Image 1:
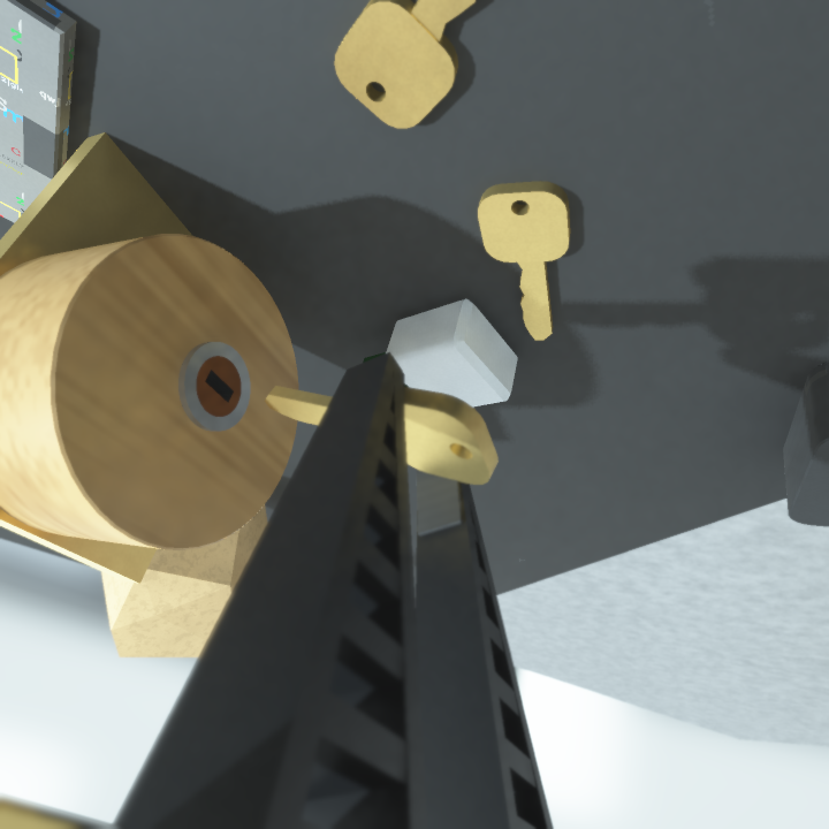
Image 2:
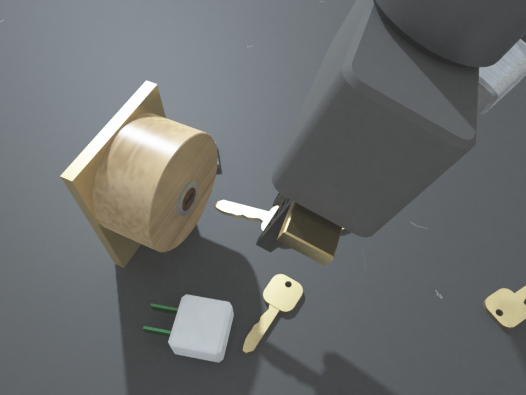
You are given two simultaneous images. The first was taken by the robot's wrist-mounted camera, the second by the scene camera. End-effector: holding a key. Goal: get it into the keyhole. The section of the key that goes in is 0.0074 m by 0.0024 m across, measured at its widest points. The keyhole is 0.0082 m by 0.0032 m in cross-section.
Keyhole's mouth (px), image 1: (219, 386)
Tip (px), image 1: (270, 400)
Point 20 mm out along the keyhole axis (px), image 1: (293, 384)
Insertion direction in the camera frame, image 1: [-0.90, 0.00, 0.44]
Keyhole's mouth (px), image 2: (188, 199)
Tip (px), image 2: (215, 205)
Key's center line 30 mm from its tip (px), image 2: (267, 218)
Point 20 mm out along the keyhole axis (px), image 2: (222, 212)
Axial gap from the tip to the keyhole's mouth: 16 mm
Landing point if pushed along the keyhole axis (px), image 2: (188, 194)
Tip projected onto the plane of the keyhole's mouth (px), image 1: (210, 401)

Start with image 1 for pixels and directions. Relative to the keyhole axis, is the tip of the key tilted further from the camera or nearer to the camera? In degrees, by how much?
Further, 8°

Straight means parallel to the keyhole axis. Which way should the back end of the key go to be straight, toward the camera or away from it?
Away from the camera, by 8°.

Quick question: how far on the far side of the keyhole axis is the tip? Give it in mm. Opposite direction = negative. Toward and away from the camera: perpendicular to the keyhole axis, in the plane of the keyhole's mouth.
-3

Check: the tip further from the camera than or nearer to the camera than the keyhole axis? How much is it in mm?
Nearer, 3 mm

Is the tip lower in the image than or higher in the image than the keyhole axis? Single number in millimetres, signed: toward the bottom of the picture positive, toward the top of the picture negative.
3

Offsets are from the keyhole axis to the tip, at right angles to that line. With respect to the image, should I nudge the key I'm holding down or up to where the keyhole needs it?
up

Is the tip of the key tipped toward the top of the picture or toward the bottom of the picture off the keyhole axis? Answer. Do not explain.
Up

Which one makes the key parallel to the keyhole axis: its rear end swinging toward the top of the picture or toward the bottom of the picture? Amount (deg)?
Up, 9°

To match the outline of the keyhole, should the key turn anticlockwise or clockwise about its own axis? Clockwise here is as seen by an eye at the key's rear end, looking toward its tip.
Anticlockwise

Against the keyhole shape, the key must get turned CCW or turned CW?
CCW

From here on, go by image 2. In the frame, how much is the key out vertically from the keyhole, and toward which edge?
2 mm, toward the top edge

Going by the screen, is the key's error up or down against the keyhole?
The error is up on the screen.

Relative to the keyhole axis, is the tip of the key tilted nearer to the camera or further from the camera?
Further

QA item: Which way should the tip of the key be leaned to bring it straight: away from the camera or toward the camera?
The tip should be leaned 10° toward the camera.
